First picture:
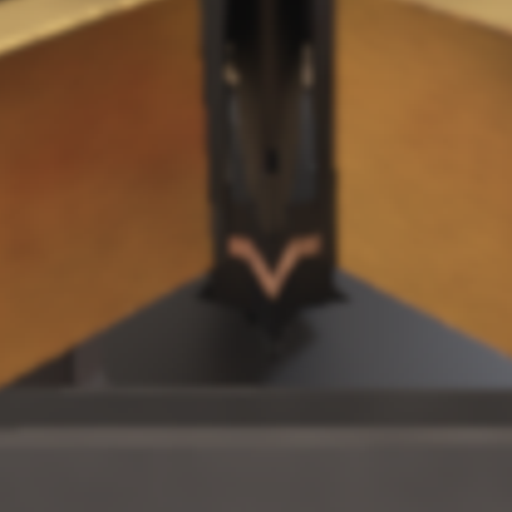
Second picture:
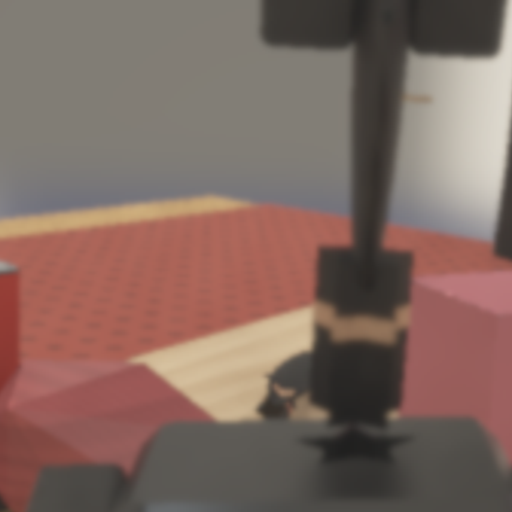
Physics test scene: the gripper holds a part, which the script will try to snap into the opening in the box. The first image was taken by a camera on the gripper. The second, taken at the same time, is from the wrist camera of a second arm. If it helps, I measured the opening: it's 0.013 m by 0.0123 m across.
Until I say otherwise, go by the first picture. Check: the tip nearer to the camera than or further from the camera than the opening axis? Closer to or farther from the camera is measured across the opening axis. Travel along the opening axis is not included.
Nearer
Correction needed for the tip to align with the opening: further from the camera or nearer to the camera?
Further
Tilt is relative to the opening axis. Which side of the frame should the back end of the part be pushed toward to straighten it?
Right
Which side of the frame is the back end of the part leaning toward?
Left
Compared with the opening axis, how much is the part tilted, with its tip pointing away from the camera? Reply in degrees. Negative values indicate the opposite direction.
-4
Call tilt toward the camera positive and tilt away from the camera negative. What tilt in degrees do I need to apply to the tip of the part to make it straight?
-4°
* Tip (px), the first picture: (271, 284)
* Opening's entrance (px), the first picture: (270, 271)
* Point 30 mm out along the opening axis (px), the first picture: (297, 115)
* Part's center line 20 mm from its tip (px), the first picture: (269, 159)
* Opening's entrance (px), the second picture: (355, 444)
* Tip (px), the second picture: (355, 413)
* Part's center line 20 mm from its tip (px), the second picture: (367, 234)
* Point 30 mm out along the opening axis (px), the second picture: (351, 164)
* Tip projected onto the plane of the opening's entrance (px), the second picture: (356, 438)
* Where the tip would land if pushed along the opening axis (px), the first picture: (269, 297)
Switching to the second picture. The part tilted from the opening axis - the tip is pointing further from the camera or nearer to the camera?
Further
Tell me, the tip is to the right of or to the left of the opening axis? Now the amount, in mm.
0.1 mm right
